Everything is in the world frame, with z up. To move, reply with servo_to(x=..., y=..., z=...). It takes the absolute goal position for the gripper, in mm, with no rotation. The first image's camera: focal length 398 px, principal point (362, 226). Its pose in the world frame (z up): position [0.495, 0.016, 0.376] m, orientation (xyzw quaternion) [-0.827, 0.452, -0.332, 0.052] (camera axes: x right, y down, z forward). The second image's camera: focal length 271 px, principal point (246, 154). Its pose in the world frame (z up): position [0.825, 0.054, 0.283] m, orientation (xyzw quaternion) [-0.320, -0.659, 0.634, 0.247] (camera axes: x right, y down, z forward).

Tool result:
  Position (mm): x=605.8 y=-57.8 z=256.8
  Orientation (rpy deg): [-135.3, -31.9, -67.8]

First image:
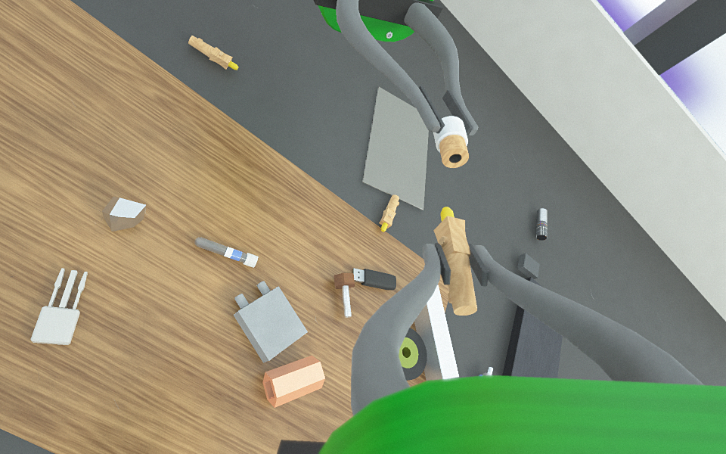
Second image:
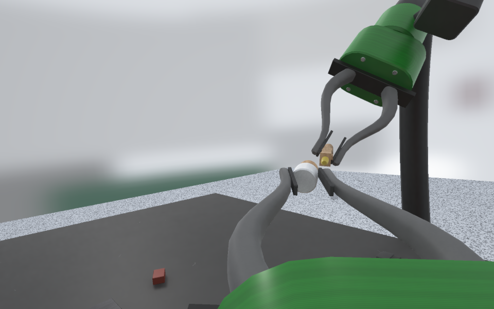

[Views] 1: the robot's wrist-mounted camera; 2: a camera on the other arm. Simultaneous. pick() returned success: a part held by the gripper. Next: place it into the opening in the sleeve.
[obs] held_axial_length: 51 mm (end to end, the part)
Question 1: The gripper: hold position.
servo_to(x=605.8, y=-57.8, z=256.8)
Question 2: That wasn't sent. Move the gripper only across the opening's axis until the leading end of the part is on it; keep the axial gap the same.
servo_to(x=609.6, y=-65.0, z=262.1)
